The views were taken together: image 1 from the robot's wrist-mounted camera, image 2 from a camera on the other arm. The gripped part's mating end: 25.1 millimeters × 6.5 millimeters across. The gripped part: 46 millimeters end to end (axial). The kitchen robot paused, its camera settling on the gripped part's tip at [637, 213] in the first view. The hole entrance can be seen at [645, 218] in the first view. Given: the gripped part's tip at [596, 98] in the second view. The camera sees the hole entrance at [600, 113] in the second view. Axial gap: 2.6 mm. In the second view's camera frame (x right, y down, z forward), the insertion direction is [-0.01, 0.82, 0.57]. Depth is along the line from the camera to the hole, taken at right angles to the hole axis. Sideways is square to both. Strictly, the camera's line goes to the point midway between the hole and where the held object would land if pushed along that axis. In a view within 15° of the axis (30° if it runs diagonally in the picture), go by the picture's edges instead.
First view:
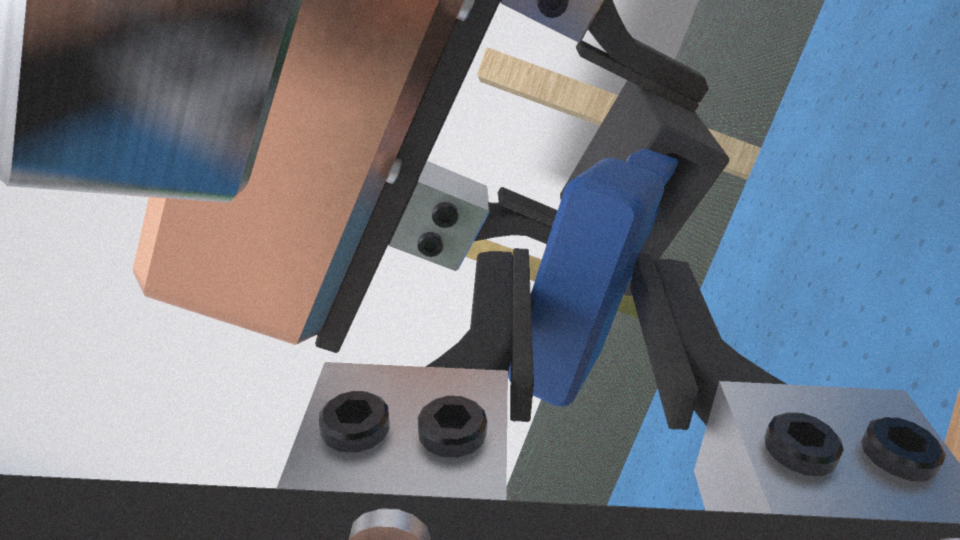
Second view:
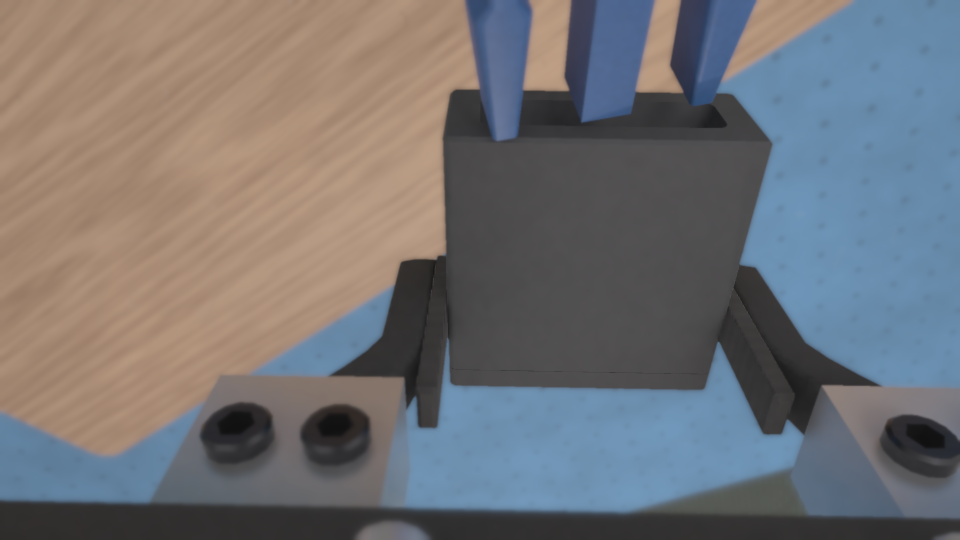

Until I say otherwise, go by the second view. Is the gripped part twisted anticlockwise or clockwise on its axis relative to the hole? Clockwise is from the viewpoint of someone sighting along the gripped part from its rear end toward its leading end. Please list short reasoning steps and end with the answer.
Across its leading end, its midline runs from [486, 117] to [702, 80]
Matched to the hole, that would run from [484, 100] to [708, 97]
So it's rolled about 12° anticlockwise
Answer: anticlockwise

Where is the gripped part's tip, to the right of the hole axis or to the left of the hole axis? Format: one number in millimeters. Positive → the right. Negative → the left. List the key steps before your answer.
Leading end at [596, 98], hole at [600, 113]
Gap along the axis ≈ 2.6 mm
Pushed straight in, it lands at [593, 123]
Its miss has a component of 5.5 px to the left
Scale that way ≈ 9.6 px/mm
Offset = 5.5 / 9.6 = 0.6 mm
Answer: -0.6

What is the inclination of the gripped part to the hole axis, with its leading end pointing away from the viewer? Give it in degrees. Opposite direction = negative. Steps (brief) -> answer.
If it were straight, the gripped part would be seen about 70° from end-on
It's seen about 46° from end-on
Its rear end leans 70 - 46 = 24° toward the viewer, so its leading end points away from the viewer
Answer: 24

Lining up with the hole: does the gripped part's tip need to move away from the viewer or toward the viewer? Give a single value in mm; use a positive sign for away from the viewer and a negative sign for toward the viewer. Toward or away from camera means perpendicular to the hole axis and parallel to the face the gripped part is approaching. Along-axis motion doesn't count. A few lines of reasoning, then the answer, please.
The second view: leading end at [596, 98], hole at [600, 113]
The first view: leading end at [637, 213], hole at [645, 218]
Let g be the gap along the axis, d the offset away from the second view's camera, and s the offset to the right in the second view
s ≈ -0.6 mm
In the second view it looks 1.4 mm out along the axis: 0.93 g + 0.36 d = 1.4
In the first view it looks -1.2 mm out along the axis: 0.49 g + 0.75 d + 0.45 s = -1.2
Solving: g = 2.7 mm, d = -3.0 mm
Answer: 3.0

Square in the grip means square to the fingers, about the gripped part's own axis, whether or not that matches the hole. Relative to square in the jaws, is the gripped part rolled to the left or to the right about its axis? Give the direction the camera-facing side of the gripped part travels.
left
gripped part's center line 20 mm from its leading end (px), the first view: [614, 243]
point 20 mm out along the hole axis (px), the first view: [667, 275]
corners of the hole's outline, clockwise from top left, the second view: [480, 99], [712, 102], [730, 128], [478, 124]
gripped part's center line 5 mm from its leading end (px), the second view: [601, 59]
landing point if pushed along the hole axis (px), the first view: [635, 207]

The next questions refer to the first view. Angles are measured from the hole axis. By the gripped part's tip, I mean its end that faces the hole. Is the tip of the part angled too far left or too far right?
Too far right
